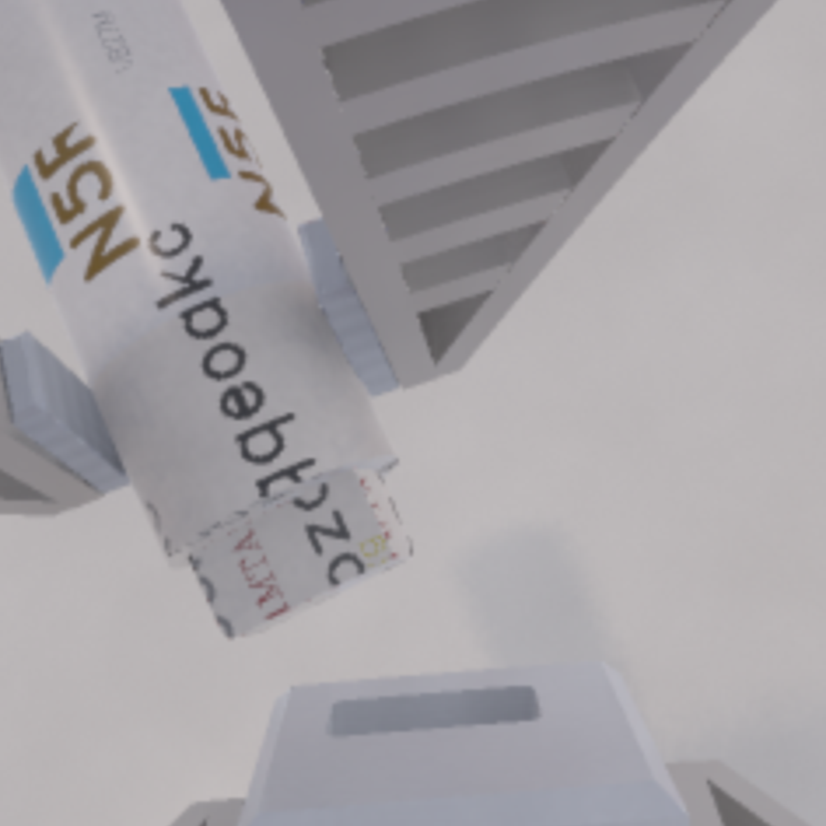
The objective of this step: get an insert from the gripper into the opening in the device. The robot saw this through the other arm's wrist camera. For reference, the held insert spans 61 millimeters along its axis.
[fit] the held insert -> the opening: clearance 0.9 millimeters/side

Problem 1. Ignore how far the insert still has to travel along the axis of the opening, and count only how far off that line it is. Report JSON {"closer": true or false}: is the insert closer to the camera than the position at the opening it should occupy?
{"closer": true}
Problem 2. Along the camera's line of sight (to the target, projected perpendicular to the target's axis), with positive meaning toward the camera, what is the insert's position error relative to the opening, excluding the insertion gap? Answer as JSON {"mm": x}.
{"mm": 2}
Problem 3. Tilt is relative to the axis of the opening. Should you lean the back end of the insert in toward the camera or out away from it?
toward
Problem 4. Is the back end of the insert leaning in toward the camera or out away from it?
away
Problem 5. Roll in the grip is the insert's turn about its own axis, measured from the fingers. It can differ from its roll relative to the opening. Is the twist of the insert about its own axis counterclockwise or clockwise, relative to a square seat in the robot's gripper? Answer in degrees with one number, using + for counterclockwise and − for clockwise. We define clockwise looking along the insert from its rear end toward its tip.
-11
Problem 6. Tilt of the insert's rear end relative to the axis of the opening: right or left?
Left
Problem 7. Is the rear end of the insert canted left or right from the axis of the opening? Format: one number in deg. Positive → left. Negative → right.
+19
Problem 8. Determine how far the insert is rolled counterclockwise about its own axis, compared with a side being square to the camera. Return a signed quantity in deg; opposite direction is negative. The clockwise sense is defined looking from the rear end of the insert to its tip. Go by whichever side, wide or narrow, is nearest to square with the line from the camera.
-19
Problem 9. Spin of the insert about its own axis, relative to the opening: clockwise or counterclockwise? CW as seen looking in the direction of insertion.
Clockwise
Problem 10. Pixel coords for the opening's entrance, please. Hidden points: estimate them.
[433, 710]
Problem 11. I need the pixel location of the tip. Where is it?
[322, 597]
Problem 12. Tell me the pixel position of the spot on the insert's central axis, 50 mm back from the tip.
[62, 17]
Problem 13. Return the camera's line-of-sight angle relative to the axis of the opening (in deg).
70°
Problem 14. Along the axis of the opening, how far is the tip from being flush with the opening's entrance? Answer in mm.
10 mm
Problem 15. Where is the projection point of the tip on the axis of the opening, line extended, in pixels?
[422, 581]
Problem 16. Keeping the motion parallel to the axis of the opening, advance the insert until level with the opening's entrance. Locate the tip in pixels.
[336, 728]
